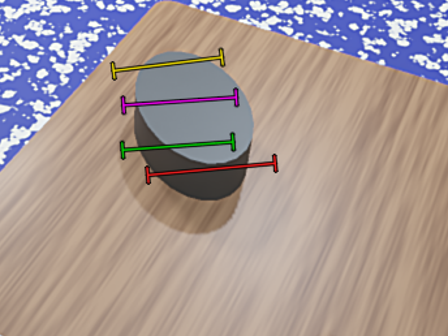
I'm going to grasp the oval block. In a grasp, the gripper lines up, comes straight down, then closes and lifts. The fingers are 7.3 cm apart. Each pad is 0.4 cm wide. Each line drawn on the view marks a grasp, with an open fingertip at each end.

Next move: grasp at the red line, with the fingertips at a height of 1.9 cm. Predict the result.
It slips out as the fingers close.
